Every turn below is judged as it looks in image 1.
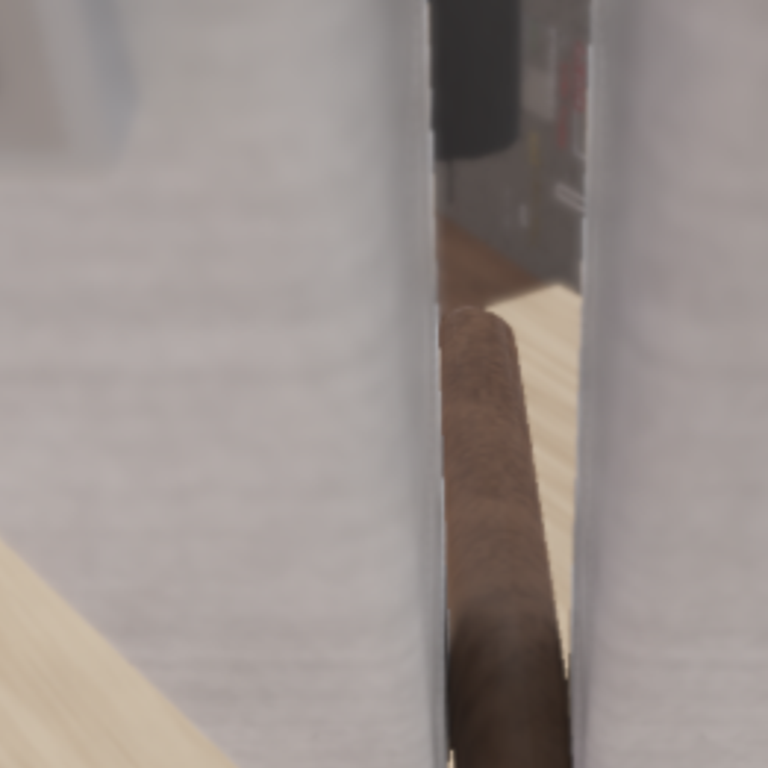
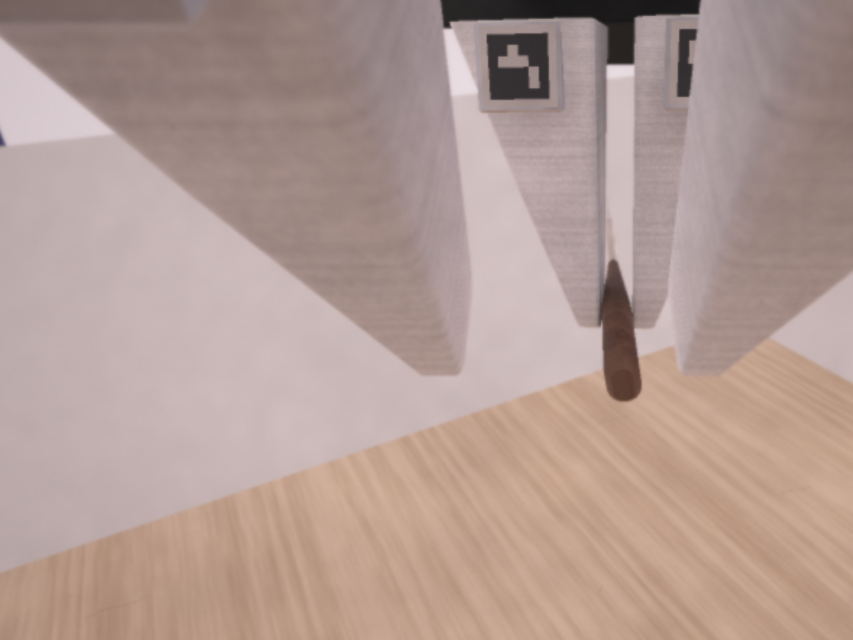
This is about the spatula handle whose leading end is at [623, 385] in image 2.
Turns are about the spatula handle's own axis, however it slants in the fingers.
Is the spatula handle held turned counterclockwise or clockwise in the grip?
clockwise
